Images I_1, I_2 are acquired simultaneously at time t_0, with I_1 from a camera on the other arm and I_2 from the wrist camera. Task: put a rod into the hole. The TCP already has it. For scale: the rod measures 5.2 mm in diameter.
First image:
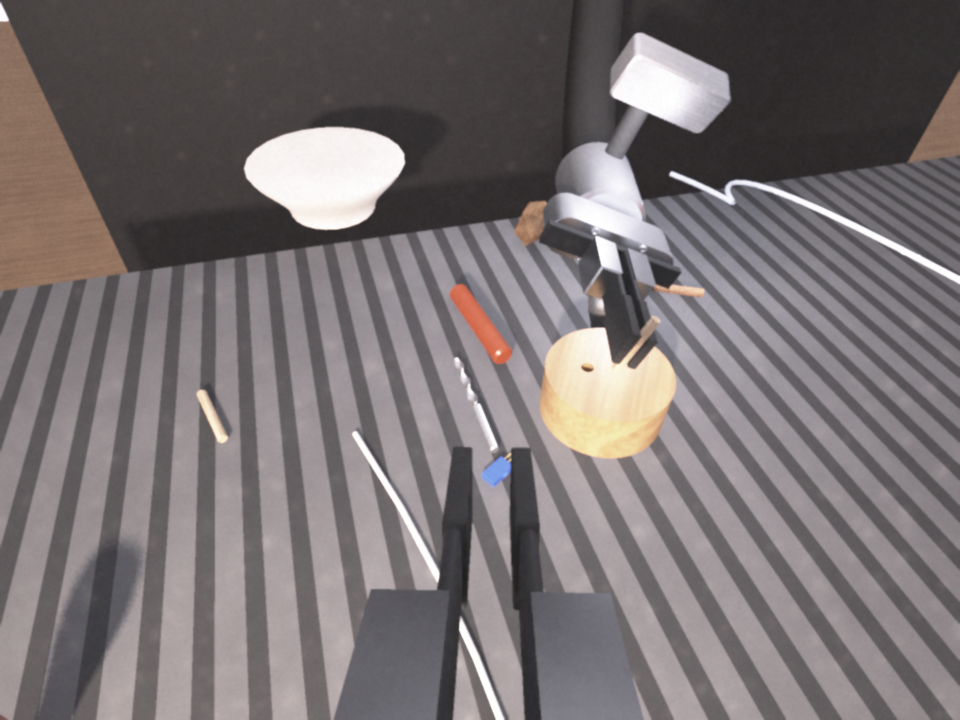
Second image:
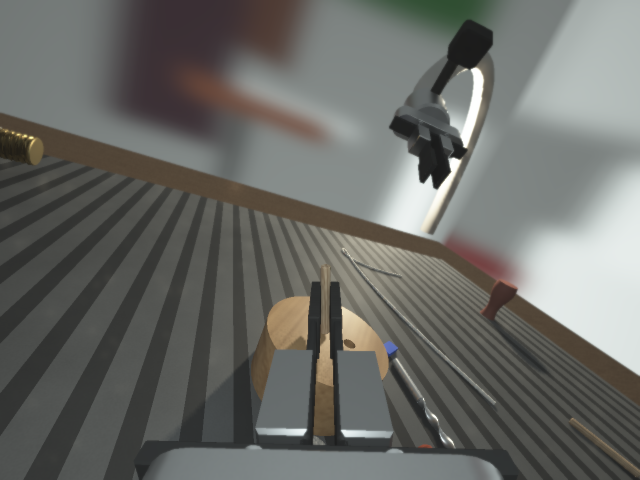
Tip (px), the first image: (615, 370)
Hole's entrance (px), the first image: (587, 367)
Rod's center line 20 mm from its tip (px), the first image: (634, 345)
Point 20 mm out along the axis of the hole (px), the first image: (593, 341)
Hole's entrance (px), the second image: (349, 343)
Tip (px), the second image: (325, 331)
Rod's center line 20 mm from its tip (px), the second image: (325, 300)
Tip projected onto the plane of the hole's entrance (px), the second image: (324, 333)
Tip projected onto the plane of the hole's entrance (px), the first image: (614, 371)
